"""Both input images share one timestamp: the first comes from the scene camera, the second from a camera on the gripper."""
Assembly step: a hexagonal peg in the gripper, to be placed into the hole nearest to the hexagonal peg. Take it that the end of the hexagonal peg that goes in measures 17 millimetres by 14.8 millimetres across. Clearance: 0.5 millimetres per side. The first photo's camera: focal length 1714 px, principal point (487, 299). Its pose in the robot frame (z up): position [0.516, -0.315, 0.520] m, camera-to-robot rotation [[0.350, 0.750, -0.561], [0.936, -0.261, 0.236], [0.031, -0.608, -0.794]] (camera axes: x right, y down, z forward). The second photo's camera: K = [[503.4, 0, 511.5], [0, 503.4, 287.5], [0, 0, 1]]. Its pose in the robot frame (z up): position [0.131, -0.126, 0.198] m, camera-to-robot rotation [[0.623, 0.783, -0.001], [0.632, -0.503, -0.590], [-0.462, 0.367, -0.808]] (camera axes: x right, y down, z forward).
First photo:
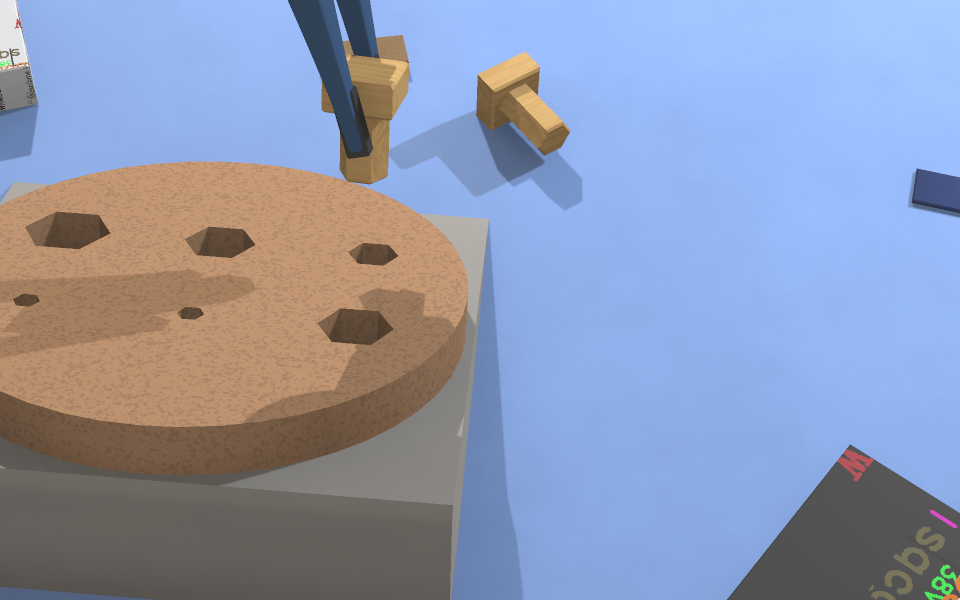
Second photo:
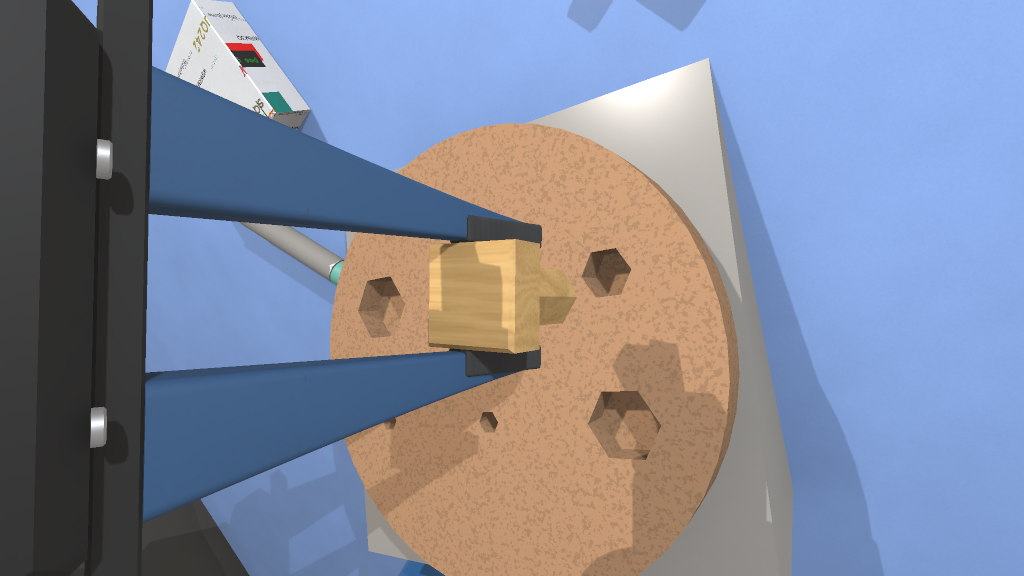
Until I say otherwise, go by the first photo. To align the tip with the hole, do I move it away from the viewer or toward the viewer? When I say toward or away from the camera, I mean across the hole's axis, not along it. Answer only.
Away
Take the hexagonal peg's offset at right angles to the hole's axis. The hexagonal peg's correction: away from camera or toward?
Away from the camera.
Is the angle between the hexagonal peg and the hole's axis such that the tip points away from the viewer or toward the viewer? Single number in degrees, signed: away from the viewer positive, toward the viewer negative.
0
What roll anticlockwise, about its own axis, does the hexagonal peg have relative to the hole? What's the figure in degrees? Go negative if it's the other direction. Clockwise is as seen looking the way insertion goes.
-7
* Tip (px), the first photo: (363, 175)
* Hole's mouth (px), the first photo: (373, 254)
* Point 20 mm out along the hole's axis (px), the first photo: (374, 204)
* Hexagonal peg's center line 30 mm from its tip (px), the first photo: (365, 94)
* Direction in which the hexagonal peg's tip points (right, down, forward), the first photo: [-0.06, 0.87, 0.50]
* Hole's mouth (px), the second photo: (605, 273)
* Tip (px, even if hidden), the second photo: (551, 296)
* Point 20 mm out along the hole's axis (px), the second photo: (580, 270)
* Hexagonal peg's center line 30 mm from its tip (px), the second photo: (489, 296)
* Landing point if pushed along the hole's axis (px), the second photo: (599, 297)
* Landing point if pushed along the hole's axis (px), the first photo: (361, 263)
